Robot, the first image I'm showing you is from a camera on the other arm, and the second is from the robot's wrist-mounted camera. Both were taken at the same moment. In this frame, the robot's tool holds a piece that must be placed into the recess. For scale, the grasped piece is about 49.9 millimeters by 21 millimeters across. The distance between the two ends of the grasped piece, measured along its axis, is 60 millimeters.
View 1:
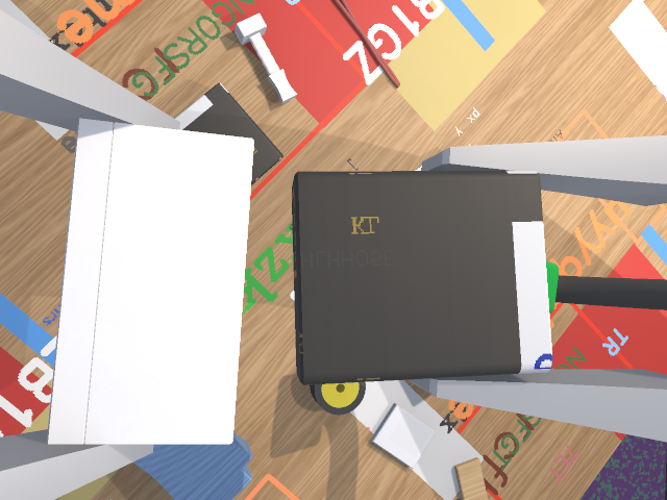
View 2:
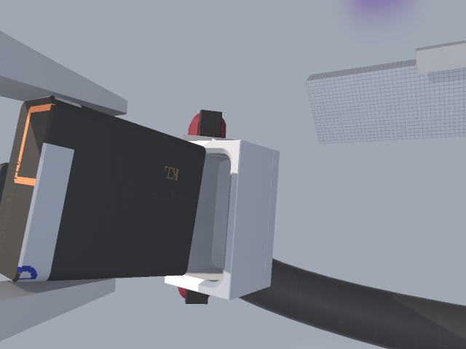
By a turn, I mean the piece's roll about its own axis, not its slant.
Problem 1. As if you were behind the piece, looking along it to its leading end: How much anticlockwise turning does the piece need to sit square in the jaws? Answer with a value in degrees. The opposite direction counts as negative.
3
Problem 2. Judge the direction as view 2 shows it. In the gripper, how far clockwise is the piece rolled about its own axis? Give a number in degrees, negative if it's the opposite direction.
3
